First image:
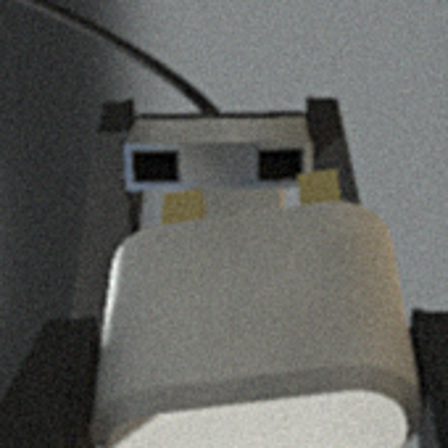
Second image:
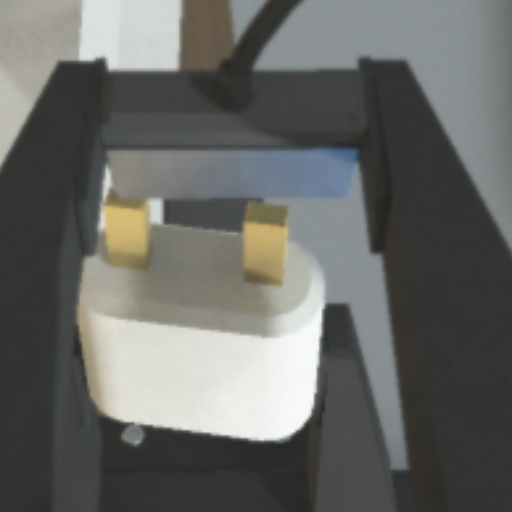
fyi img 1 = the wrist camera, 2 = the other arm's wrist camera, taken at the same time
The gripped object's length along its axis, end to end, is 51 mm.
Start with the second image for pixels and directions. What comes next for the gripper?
Tilt the gripped object's rear end 19.6° further from the camera, pivoting on its tip. Roll it 8.6° clockwise, as seen from its rear end. Shift the gripped object 6 mm to the right. Then push it straight in.

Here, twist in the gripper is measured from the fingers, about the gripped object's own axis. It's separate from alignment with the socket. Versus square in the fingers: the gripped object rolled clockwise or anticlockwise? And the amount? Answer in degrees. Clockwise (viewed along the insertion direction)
8.6° anticlockwise
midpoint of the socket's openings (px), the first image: x=218, y=165
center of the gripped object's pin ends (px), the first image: x=251, y=189
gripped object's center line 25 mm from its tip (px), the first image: x=253, y=295
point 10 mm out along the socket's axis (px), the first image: x=216, y=183
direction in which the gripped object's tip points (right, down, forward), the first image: [-0.02, -0.65, 0.76]
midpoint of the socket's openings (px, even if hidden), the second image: x=233, y=169
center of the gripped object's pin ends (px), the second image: x=195, y=203
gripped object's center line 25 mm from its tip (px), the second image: x=198, y=301
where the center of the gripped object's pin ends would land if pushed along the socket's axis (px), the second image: x=192, y=170
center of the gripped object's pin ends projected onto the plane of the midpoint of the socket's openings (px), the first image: x=251, y=165

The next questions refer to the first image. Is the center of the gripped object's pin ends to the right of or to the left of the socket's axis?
right

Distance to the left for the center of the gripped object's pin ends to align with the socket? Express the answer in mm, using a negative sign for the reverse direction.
6

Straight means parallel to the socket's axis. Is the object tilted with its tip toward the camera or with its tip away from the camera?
It's tilted 19.6° with its tip toward the camera.

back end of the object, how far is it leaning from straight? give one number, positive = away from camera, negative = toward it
+19.6°
